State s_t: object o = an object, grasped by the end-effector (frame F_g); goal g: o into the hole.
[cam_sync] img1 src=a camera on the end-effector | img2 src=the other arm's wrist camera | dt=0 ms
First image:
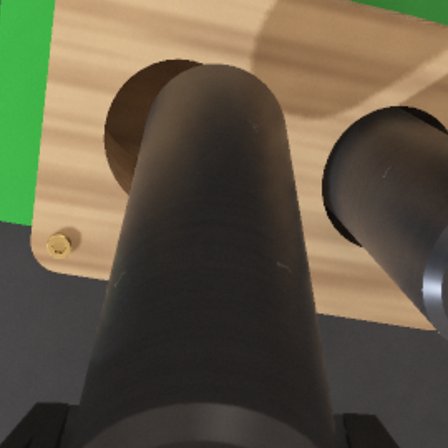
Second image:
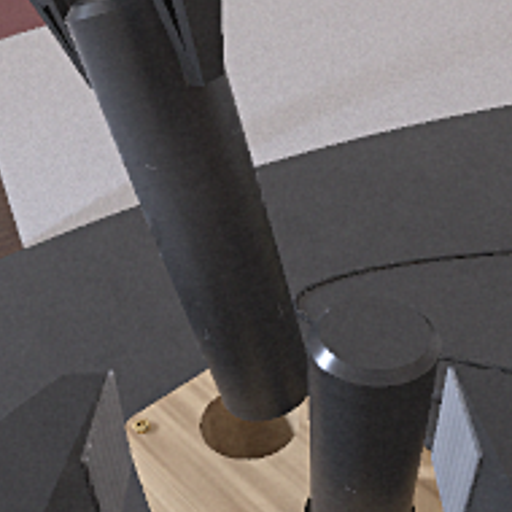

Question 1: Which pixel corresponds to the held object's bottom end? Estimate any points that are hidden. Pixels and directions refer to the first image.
(216, 135)
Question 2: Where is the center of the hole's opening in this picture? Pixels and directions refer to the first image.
(178, 140)
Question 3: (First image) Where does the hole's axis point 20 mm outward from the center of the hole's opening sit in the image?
(190, 164)
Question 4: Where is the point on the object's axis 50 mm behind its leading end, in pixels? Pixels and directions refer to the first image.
(211, 257)
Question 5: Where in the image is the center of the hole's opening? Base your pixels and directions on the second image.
(249, 421)
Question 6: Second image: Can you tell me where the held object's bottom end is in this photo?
(268, 391)
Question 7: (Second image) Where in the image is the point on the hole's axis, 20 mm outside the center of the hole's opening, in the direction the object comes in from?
(242, 368)
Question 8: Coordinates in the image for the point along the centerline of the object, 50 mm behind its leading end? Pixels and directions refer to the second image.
(213, 231)
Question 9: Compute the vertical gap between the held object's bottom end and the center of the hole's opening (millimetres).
12 mm
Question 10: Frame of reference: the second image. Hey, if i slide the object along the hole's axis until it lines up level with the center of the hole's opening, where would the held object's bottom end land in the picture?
(271, 422)
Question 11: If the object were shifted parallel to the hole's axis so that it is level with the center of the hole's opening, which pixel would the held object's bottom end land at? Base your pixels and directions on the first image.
(207, 122)
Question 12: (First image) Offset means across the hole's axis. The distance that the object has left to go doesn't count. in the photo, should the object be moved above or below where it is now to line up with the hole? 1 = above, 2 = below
2
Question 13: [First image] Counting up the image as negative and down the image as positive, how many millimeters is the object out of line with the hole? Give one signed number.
-3 mm
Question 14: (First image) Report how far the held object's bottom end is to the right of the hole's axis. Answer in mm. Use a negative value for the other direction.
5
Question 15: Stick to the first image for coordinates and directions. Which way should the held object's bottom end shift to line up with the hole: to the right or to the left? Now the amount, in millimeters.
left, 5 mm
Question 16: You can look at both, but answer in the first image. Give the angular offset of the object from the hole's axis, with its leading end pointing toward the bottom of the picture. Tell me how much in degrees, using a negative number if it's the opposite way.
-6
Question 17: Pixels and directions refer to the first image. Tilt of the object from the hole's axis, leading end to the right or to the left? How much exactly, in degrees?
right, 8 degrees
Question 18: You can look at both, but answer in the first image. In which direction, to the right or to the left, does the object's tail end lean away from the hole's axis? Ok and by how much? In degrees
left, 8 degrees
